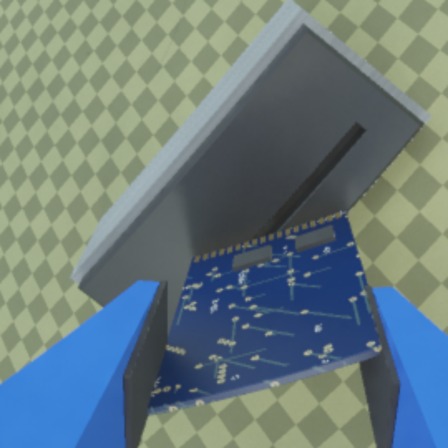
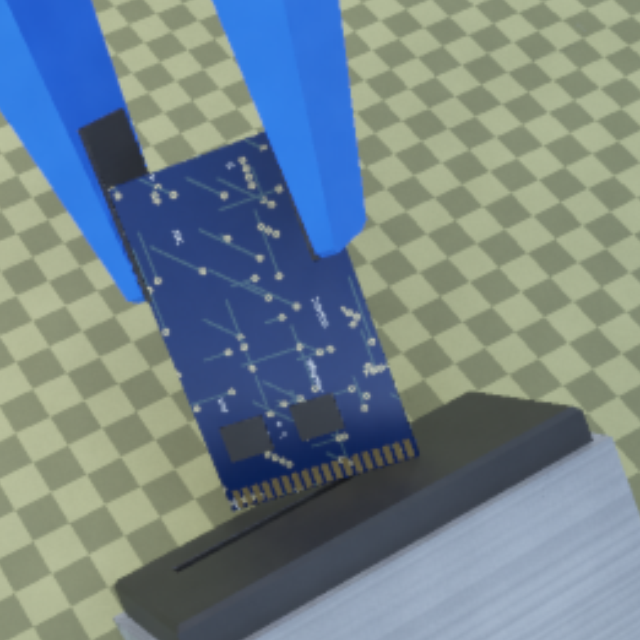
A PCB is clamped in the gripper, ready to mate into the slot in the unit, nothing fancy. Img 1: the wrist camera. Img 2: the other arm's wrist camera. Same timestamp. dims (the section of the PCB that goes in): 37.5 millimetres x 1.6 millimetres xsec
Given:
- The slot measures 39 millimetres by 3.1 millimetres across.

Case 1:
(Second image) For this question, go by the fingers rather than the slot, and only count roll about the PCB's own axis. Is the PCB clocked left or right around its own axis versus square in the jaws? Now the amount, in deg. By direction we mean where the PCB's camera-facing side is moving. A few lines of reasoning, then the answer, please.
Across its tip, its midline runs from [233, 510] to [419, 454]
Square in the fingers, that would run from [241, 494] to [414, 470]
So it's rolled about 20° right
=> 20° right
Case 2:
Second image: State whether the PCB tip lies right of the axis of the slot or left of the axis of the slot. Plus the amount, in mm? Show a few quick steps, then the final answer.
Tip at [324, 482], slot at [266, 521]
Gap along the axis ≈ 0.8 mm
Pushed straight in, it lands at [326, 486]
Its miss has a component of 68.9 px right
Scale that way ≈ 5.31 px/mm
Offset = 68.9 / 5.31 = 13.0 mm
=> 13.0 mm right
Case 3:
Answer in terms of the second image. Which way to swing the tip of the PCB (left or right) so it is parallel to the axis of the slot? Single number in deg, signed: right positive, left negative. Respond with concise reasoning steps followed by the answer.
Tip at [324, 482]
50 mm back along its center line: [232, 239]
If it were straight, that would be at [225, 240]
The difference has a component of 6.2 px right
At about 5.53 px/mm, that's 6.2 / 5.53 = 1.1 mm
Its rear end leans asin(1.1 / 50) = 1° that way, so its tip points left
=> 1
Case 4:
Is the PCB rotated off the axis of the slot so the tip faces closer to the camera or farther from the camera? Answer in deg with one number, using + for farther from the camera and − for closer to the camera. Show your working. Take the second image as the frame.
If it were straight, the PCB would be seen about 72° from end-on
It's seen about 69° from end-on
Its rear end leans 72 - 69 = 3° closer to the camera, so its tip points farther from the camera
=> 3
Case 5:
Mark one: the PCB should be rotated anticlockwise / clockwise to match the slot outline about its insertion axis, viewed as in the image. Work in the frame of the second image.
anticlockwise
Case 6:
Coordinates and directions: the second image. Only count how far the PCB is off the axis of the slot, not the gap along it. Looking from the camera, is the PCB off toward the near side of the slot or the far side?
Far side
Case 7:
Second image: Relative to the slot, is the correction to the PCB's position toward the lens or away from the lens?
Toward the lens
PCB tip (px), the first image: [269, 237]
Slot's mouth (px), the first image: [305, 190]
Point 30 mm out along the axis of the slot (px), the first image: [319, 239]
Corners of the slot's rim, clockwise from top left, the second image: [173, 568], [348, 473], [355, 475], [178, 571]
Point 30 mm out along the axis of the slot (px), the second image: [205, 376]
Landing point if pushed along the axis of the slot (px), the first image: [269, 236]
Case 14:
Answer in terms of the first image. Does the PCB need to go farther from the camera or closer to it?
Closer to the camera, by 9.7 mm.
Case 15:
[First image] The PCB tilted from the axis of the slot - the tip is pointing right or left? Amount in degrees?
2° right
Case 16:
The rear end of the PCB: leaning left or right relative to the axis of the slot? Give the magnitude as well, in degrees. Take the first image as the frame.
2° left
